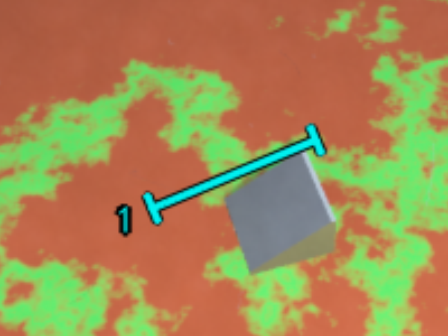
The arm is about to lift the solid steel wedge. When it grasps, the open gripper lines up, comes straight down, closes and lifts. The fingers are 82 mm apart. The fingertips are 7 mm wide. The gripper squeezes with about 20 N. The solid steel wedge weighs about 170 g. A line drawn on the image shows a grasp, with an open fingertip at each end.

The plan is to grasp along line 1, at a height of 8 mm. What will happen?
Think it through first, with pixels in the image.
Open fingertips: [152, 208] and [315, 140]
Way in: clear.
Between the pads: nothing. They close 5 mm to the side of it.
Answer: The fingers miss it, and close on air.
